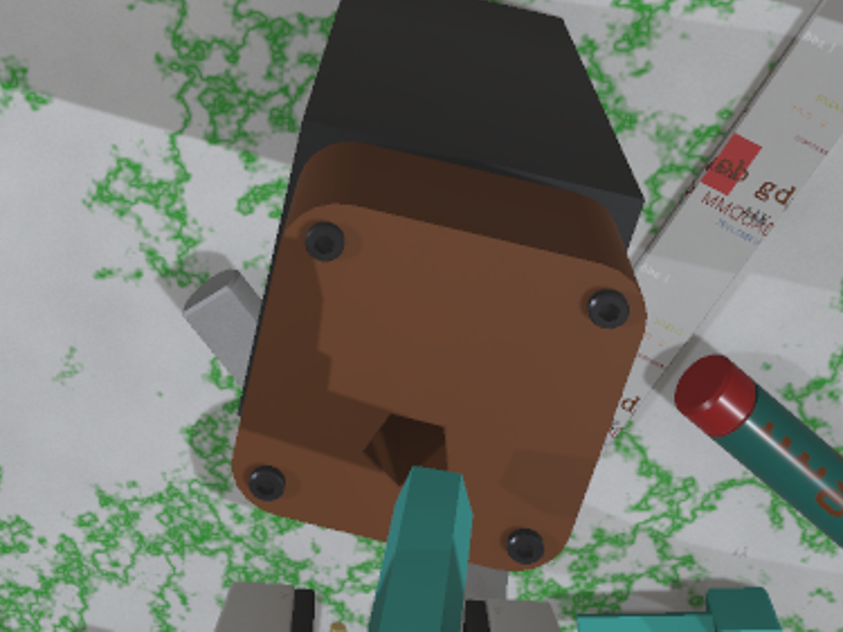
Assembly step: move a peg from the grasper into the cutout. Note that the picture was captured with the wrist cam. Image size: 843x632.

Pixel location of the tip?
(434, 498)
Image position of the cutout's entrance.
(408, 451)
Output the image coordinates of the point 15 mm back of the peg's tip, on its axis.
(421, 579)
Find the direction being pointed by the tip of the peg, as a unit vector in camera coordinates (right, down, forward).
[0.21, -0.27, 0.94]
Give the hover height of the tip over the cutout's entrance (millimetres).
8
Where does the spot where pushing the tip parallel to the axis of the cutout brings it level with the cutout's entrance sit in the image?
(434, 456)
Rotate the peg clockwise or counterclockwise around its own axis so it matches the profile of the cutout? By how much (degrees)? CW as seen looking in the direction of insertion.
10° clockwise
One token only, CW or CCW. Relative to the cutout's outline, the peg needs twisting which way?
CW
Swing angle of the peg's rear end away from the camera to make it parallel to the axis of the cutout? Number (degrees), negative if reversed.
3
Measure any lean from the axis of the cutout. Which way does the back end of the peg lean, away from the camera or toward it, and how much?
Toward the camera, 3 degrees.
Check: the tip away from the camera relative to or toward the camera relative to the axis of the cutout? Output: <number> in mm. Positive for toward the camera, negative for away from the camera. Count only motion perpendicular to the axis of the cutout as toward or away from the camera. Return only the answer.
-1
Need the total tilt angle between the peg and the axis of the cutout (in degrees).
7
